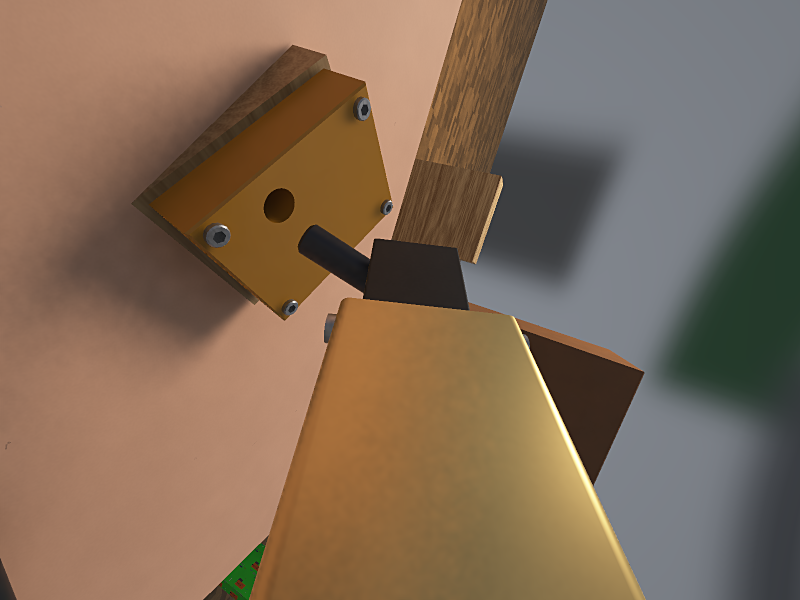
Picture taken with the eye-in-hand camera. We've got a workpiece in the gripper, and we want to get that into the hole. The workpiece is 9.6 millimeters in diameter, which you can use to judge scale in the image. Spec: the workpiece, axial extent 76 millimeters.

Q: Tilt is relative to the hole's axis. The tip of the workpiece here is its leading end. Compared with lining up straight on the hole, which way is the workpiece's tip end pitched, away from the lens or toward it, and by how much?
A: Toward the lens, 30°
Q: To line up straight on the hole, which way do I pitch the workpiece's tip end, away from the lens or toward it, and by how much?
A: Away from the lens, 30°
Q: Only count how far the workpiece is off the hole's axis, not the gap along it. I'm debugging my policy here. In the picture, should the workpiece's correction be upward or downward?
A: Upward
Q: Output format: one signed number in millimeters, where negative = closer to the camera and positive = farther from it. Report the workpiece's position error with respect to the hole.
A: -3.9
